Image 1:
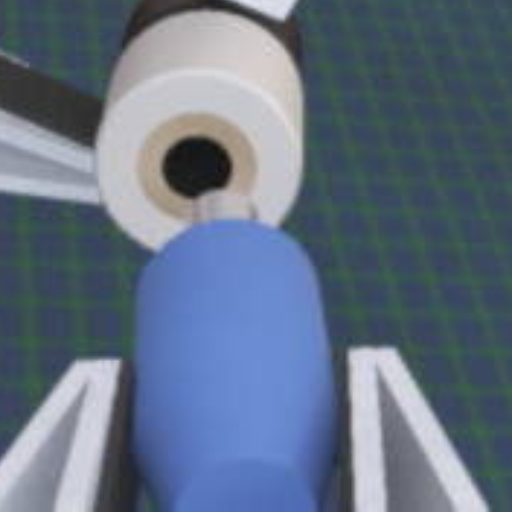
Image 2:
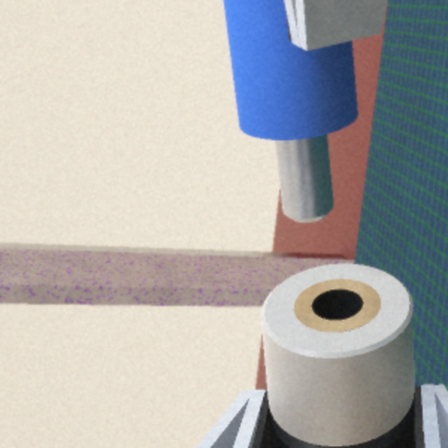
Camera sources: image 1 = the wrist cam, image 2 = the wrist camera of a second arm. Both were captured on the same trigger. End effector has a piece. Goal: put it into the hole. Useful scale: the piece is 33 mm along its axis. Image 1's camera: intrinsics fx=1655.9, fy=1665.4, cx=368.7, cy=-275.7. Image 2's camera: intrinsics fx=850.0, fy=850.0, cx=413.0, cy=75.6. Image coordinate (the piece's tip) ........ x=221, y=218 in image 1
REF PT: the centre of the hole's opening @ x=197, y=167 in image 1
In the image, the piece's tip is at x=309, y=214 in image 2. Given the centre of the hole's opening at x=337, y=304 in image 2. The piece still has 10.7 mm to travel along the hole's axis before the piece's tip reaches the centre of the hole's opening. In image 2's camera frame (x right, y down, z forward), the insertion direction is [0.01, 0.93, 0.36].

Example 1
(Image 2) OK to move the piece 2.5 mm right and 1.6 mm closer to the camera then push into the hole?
No. Tilt the piece's rear end 2 degrees right and 5 degrees closer to the camera, pivoting on its tip. Then make that move, and slide it straight in.

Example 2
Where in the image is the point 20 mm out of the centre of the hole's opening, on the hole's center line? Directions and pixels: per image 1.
x=178, y=309

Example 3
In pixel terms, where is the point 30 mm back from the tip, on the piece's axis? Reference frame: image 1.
x=241, y=489

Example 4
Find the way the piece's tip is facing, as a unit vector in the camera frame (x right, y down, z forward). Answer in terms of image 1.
[-0.13, -0.22, 0.97]

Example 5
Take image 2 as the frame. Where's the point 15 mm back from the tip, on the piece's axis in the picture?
x=295, y=82

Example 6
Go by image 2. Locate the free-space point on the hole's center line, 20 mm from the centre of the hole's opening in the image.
x=329, y=141

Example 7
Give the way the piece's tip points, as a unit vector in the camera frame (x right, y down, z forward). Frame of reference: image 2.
[0.06, 0.96, 0.29]

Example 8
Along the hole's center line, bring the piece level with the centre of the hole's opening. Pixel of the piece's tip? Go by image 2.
x=314, y=297

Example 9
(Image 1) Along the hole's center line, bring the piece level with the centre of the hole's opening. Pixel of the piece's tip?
x=228, y=149

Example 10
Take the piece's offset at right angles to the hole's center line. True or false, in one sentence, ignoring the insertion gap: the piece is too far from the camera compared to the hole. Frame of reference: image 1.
False, it is not too far from the camera.

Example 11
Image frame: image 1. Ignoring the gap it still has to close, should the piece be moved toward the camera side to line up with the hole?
No
